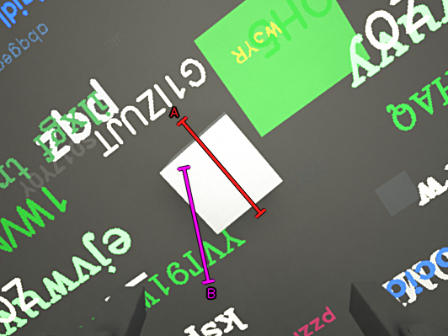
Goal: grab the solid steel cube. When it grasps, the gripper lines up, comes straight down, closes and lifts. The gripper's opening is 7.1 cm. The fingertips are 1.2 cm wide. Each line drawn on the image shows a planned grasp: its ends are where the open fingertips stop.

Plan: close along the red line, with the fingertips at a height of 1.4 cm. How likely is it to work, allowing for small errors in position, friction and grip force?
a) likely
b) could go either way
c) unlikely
a
